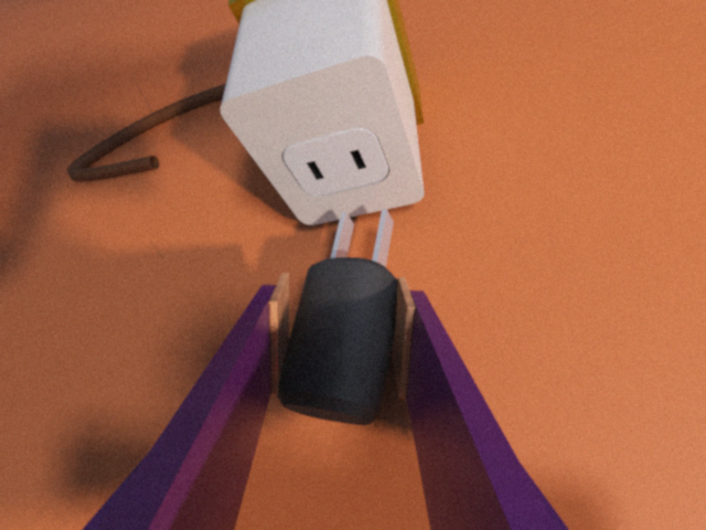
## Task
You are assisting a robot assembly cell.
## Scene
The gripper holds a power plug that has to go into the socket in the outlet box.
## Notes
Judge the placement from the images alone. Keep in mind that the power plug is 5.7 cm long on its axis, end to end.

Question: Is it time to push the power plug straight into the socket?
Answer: No. Tilt the power plug's rear end 11 deg right and 4 deg towards the camera, pivoting on its tip. Twist it 3 deg clockwise, as seen from its rear end. Move the power plug 8.8 mm left and 13.1 mm towards the camera. Then guide it straight in.
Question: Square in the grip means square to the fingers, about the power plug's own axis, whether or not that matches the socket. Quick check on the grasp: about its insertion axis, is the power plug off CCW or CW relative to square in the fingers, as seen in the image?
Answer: CCW
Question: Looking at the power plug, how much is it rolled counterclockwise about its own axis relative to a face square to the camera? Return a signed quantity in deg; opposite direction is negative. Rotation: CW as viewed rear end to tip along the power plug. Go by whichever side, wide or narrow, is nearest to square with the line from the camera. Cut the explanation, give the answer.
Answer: +27
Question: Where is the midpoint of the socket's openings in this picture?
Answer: (336, 165)
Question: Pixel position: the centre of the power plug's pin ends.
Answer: (367, 216)
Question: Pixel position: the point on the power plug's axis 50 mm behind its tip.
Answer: (332, 386)
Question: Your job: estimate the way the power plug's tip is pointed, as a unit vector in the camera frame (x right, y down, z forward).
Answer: [0.19, -0.88, 0.44]
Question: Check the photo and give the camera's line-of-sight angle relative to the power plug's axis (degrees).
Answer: 57 deg
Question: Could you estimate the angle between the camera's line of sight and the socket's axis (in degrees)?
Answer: 46 deg
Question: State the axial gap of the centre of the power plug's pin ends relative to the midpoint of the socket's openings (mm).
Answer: 7.7 mm
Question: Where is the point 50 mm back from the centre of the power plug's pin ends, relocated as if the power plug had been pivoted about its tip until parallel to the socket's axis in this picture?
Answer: (372, 387)
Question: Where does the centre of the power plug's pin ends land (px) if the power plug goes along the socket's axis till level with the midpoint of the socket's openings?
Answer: (367, 196)
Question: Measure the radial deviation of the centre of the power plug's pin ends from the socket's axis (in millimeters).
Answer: 15.8 mm
